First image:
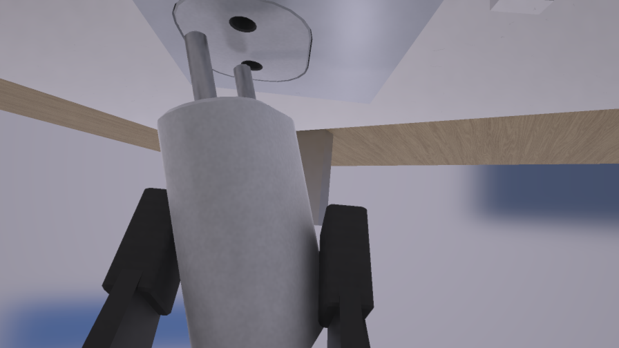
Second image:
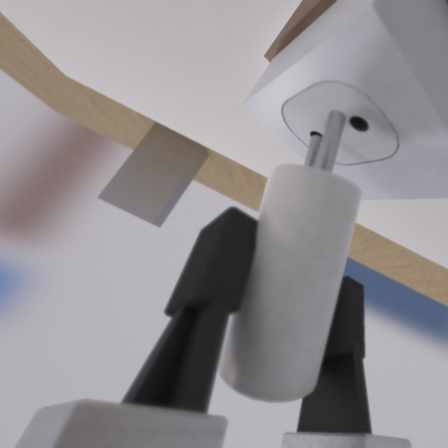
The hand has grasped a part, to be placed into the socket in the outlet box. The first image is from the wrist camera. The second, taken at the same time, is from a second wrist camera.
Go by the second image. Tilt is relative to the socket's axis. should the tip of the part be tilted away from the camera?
yes
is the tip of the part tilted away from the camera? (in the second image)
no
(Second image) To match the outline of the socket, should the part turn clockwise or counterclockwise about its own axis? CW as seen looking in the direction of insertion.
Clockwise
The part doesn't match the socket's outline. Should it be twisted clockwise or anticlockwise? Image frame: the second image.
clockwise
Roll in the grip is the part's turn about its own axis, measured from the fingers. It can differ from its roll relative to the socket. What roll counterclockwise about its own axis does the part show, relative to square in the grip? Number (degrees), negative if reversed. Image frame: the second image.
20
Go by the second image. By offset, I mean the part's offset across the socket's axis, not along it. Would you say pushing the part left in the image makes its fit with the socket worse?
Yes
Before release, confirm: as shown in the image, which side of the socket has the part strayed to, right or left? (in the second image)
Left
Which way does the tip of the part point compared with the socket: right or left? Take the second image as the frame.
Left
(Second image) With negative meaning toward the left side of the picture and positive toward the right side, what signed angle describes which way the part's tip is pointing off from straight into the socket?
-13°
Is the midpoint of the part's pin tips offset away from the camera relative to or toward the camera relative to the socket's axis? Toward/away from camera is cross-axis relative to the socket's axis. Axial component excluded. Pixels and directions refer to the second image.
Toward
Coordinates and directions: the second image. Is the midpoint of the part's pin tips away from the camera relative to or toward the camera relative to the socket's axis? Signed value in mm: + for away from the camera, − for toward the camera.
-5.7
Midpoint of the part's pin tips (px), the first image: [221, 53]
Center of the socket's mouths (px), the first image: [247, 47]
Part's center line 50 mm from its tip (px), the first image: [260, 275]
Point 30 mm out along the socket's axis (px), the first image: [232, 170]
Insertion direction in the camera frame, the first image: [0.09, -0.98, 0.16]
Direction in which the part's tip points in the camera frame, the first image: [-0.19, -0.98, 0.10]
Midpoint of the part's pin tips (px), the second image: [326, 127]
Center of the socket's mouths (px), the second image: [336, 131]
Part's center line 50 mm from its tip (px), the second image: [279, 309]
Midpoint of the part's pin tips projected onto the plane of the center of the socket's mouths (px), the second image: [333, 115]
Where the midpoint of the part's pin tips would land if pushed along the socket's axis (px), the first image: [223, 36]
